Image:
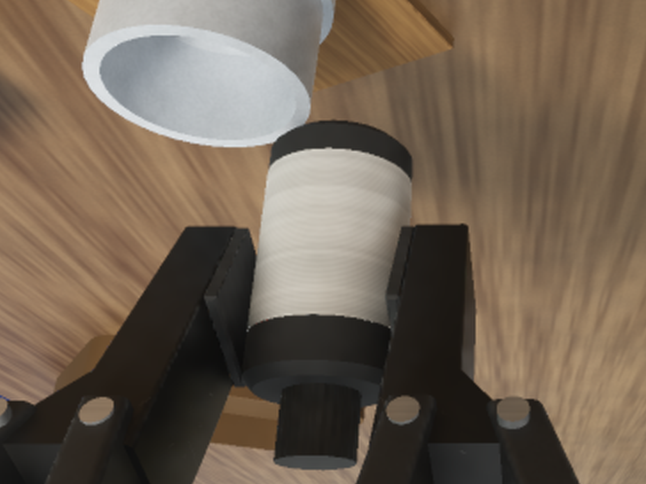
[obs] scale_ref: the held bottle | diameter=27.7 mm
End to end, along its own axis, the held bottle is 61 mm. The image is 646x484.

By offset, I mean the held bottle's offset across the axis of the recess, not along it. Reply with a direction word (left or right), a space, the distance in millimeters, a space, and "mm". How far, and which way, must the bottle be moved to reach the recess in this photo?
left 28 mm
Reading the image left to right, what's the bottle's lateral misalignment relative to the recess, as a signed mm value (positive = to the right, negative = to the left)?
+28 mm
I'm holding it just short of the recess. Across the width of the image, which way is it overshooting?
To the right.
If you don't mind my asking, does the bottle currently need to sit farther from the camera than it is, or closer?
closer
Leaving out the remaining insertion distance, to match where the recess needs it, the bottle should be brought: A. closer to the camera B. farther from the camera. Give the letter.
A
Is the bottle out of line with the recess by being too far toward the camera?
No
